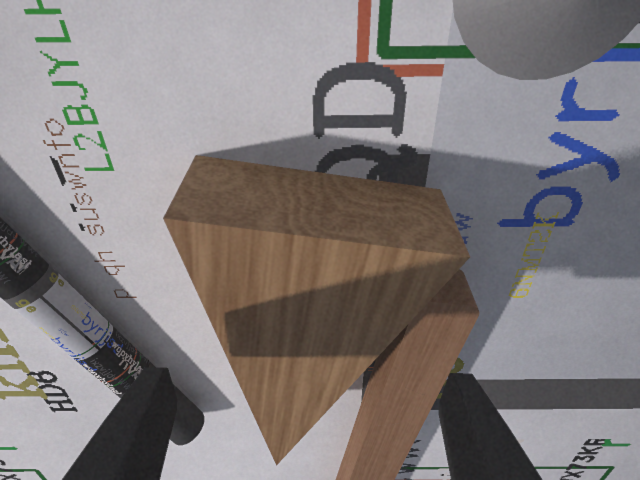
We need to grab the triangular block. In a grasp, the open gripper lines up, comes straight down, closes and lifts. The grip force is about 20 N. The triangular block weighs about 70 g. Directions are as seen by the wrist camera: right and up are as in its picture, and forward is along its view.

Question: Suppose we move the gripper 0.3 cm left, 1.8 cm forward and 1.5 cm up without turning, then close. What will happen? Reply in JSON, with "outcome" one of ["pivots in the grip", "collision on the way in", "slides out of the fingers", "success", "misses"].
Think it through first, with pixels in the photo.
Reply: Open fingertips: [183, 313] and [415, 318]
Their height above the table: 2.1 cm
Way in: clear.
The fingers overlap it by 1.0 cm from their tips.
Width at the pads: 5.2 cm
Once gripped, the pads press on it about 20° from head-on.
Weight: about 70 g
Center of mass: [303, 301], 0.1 cm horizontally from the middle of where it's gripped
The pads can hold that.
Answer: {"outcome": "success"}

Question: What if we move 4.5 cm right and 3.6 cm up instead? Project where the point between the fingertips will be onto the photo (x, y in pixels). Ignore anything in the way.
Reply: [486, 242]

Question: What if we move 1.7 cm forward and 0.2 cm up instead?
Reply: [310, 362]

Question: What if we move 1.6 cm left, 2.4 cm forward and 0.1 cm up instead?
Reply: [258, 355]

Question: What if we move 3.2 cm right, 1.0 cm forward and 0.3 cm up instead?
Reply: [427, 362]

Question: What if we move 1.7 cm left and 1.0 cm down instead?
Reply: [242, 425]

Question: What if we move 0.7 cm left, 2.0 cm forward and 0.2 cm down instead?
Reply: [288, 369]

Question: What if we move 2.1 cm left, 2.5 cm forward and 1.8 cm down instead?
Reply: [243, 417]
